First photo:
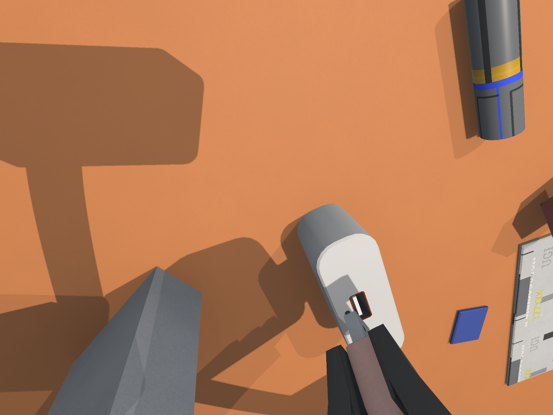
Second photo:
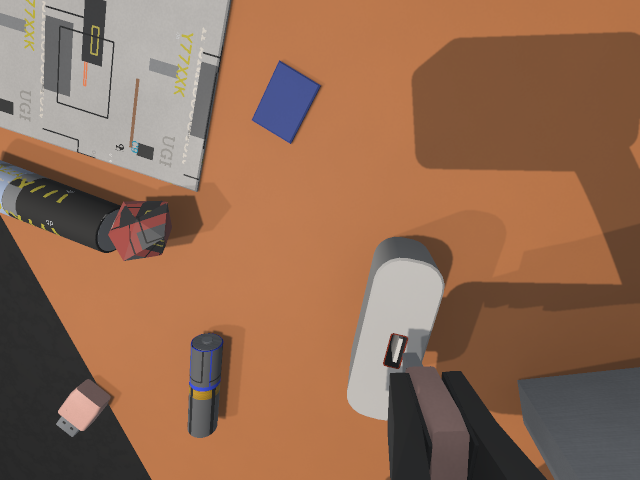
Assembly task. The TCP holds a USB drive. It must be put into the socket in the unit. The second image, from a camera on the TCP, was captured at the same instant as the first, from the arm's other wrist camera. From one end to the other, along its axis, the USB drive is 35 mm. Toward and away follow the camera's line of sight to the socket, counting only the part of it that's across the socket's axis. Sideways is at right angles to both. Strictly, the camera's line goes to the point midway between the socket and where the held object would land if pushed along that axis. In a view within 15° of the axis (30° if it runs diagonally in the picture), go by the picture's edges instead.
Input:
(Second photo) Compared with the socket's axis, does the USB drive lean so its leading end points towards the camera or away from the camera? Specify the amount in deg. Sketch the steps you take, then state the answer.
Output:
Leading end at [409, 368]
30 mm back along its center line: [441, 442]
If it were straight, that would be at [422, 448]
The difference has a component of 3.9 px towards the camera
At about 3.39 px/mm, that's 3.9 / 3.39 = 1.2 mm
Its rear end leans asin(1.2 / 30) = 2° that way, so its leading end points away from the camera
Answer: Away, 2 deg

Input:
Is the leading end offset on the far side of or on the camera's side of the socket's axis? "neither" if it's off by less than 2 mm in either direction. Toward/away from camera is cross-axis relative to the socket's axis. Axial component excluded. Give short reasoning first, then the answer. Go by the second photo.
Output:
The second photo: leading end at [409, 368], socket at [395, 351]
The first photo: leading end at [356, 321], socket at [360, 306]
Let g be the gap along the axis, d the offset away from the second photo's camera, and s the offset to the right in the second photo
s ≈ 3.8 mm
In the second photo it looks 5.6 mm out along the axis: 0.56 g + 0.83 d - 0.02 s = 5.6
In the first photo it looks 3.4 mm out along the axis: 0.74 g - 0.66 d + 0.13 s = 3.4
Solving: g = 6.3 mm, d = 2.6 mm
Answer: Far side

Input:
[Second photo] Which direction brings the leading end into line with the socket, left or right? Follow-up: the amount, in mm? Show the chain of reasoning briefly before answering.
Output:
Leading end at [409, 368], socket at [395, 351]
Gap along the axis ≈ 6.3 mm
Pushed straight in, it lands at [407, 357]
Its miss has a component of 11.1 px right
Scale that way ≈ 2.94 px/mm
Offset = 11.1 / 2.94 = 3.8 mm
Answer: Left, 3.8 mm

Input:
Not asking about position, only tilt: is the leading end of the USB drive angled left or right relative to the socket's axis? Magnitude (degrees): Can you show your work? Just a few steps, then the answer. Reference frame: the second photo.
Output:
Leading end at [409, 368]
30 mm back along its center line: [441, 442]
If it were straight, that would be at [422, 448]
The difference has a component of 19.5 px right
At about 4.34 px/mm, that's 19.5 / 4.34 = 4.5 mm
Its rear end leans asin(4.5 / 30) = 9° that way, so its leading end points left
Answer: Left, 9 deg

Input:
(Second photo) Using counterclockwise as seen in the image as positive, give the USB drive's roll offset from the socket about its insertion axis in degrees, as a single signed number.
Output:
13

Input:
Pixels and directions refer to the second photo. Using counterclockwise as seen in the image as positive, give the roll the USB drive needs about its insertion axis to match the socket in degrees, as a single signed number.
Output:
-13

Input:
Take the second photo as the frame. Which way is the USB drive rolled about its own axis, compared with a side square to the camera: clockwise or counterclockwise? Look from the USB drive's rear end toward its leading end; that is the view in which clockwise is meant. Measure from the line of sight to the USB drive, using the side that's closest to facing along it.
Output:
Clockwise
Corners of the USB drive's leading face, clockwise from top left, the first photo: [343, 315], [354, 309], [369, 327], [357, 333]
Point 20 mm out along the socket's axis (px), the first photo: [388, 350]
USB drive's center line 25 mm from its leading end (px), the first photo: [385, 395]
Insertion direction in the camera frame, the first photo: [-0.17, -0.39, 0.90]
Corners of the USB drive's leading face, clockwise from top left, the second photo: [402, 352], [416, 351], [415, 384], [402, 385]
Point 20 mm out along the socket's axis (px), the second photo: [399, 392]
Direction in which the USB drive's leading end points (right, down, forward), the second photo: [0.02, -0.20, 0.98]
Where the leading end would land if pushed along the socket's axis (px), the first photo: [349, 309]

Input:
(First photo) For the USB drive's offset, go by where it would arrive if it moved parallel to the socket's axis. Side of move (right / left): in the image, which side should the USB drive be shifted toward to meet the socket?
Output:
Right
